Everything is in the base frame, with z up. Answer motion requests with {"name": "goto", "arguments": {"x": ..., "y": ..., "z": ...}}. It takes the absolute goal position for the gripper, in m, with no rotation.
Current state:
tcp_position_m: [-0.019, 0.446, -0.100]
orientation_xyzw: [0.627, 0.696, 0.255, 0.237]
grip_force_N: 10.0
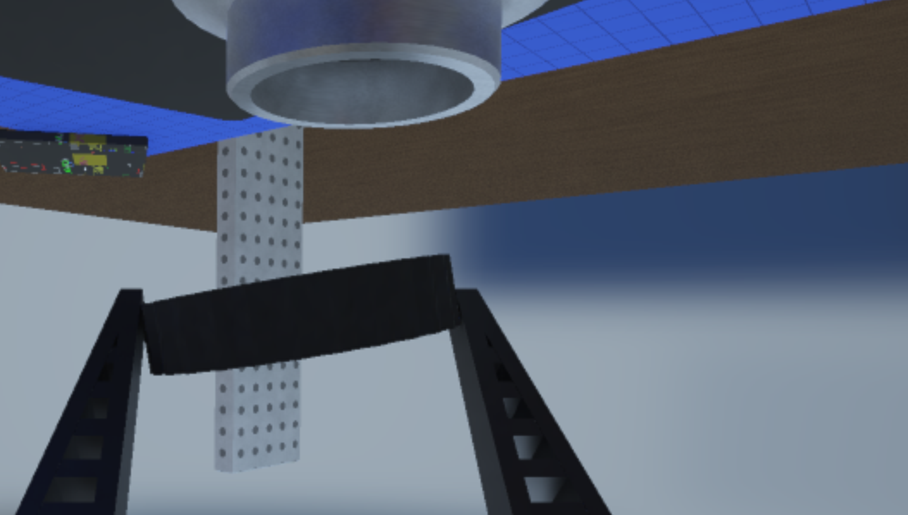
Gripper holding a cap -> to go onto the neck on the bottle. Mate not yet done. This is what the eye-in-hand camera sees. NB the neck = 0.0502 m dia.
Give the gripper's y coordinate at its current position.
0.446

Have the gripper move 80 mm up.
{"name": "goto", "arguments": {"x": -0.019, "y": 0.446, "z": -0.020}}

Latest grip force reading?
10.0 N

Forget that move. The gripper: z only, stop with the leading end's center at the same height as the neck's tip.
{"name": "goto", "arguments": {"x": -0.019, "y": 0.446, "z": -0.135}}
